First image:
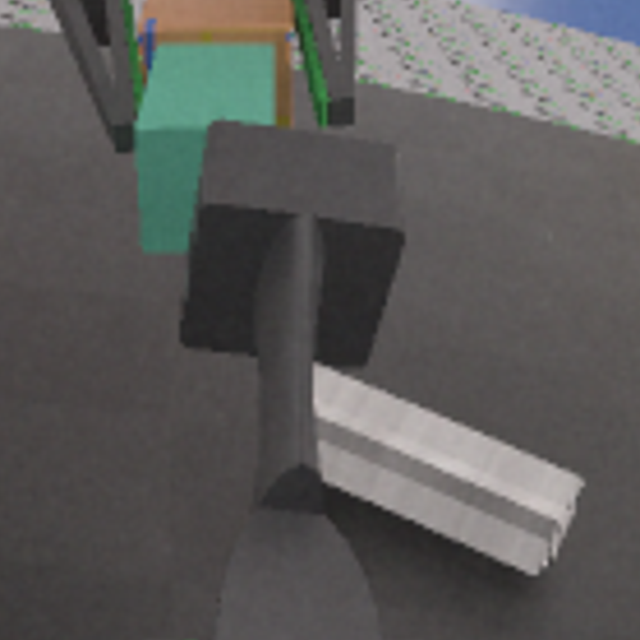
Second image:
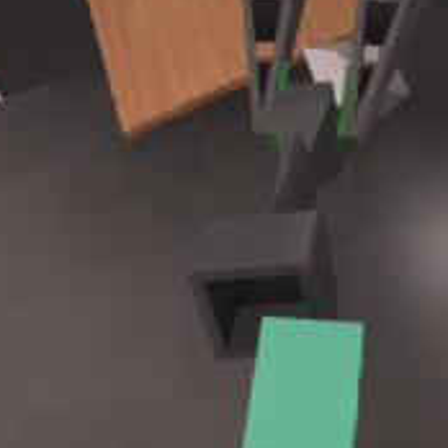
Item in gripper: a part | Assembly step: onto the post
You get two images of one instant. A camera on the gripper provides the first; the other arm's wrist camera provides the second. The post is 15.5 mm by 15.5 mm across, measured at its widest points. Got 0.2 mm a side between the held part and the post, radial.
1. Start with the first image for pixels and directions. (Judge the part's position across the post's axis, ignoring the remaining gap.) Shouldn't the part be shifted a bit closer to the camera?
No
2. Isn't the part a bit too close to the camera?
Yes
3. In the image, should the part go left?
Yes
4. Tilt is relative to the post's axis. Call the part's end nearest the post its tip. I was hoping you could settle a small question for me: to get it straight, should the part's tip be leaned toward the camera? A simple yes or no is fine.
No
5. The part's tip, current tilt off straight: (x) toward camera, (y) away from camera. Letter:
x
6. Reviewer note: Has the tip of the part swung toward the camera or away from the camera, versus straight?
The tip has swung 16° toward the camera.
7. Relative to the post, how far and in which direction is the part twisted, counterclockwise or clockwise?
It's twisted 10° clockwise.
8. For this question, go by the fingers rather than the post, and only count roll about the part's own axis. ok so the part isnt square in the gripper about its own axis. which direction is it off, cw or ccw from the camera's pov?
cw
